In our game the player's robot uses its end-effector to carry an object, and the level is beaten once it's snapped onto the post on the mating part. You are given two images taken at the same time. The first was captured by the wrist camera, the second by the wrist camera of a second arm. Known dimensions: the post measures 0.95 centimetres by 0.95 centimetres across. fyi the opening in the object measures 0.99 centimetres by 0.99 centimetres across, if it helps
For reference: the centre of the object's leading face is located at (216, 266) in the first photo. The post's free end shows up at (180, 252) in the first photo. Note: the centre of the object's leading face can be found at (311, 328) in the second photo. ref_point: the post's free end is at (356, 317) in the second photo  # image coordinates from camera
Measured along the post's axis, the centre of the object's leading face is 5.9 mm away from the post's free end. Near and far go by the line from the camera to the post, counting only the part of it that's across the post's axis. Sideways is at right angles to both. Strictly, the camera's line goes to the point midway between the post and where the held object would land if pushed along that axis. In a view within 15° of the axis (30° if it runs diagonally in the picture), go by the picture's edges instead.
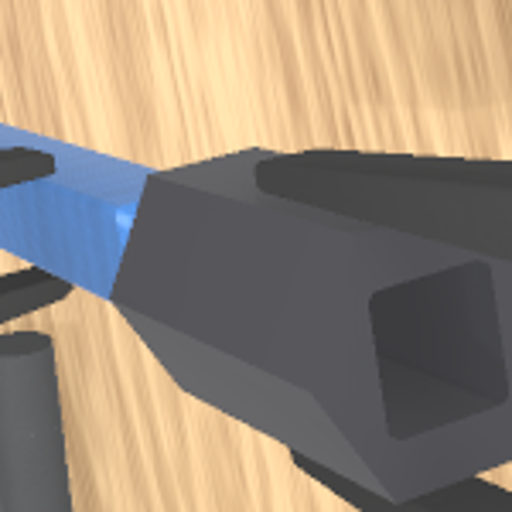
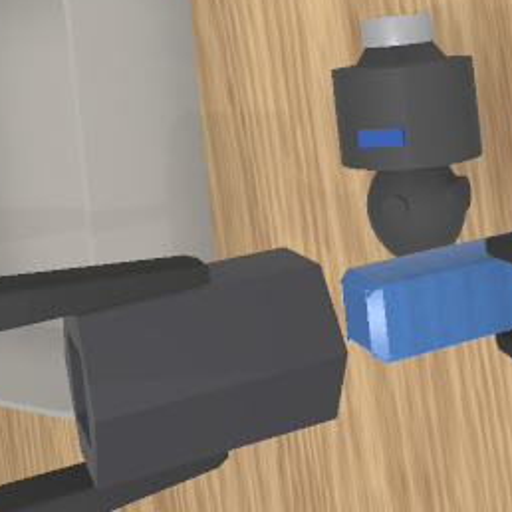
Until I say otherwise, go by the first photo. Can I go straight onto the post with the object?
Yes. It's lined up and straight, so push it straight on.
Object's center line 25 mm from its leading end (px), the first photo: (416, 340)
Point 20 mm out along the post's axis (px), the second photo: (197, 356)
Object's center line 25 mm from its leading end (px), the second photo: (100, 382)
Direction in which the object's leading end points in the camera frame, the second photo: [0.92, -0.11, 0.37]
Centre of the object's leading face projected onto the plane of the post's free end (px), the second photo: (356, 317)
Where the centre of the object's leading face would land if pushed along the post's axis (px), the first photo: (180, 252)
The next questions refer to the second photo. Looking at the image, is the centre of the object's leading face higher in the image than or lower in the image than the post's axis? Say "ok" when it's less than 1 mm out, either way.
ok
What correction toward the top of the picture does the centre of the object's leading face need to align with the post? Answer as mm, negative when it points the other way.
0.0
